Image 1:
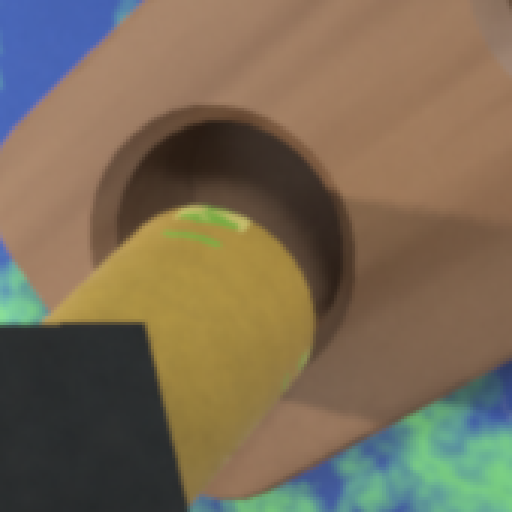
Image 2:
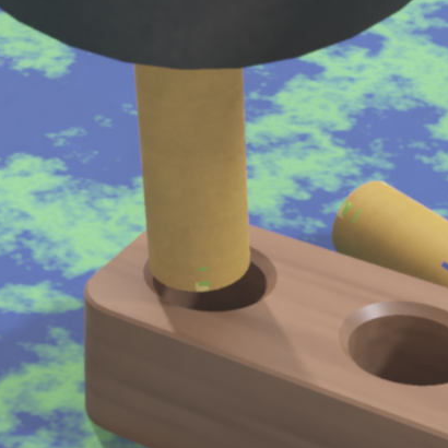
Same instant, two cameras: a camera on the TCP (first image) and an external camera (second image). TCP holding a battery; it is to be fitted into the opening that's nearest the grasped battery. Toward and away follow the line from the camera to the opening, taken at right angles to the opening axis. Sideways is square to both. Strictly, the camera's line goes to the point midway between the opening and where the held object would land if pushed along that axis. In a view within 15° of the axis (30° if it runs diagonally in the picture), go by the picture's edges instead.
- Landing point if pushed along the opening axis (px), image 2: [198, 281]
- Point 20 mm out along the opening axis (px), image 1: [98, 351]
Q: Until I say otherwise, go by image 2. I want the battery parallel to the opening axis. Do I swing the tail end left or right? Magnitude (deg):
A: Right, 4°
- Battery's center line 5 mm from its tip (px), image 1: [185, 338]
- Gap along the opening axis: 4.0 mm
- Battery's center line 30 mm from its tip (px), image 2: [191, 120]
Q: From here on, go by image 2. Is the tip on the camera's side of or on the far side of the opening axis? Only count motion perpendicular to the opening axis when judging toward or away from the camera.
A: Camera's side
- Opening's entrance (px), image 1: [216, 255]
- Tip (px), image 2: [199, 262]
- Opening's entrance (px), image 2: [210, 273]
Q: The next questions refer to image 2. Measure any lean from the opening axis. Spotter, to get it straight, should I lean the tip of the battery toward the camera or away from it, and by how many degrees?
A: Toward the camera, 3°
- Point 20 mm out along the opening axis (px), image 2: [213, 179]
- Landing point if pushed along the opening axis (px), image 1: [234, 291]
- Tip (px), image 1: [212, 309]
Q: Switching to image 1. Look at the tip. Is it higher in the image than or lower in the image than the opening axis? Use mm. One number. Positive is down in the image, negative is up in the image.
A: 3.3
